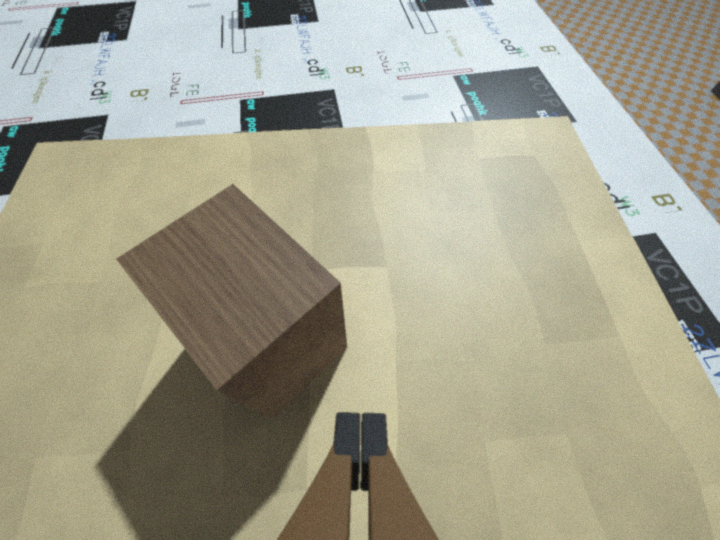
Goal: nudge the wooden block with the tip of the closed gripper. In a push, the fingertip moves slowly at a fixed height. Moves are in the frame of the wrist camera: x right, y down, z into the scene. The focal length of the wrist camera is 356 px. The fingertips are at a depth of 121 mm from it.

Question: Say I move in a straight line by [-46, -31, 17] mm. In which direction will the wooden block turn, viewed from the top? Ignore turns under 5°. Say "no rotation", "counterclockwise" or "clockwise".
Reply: clockwise

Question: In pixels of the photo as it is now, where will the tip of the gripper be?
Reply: [242, 326]

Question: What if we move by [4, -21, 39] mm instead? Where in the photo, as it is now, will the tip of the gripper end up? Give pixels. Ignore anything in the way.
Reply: [369, 340]
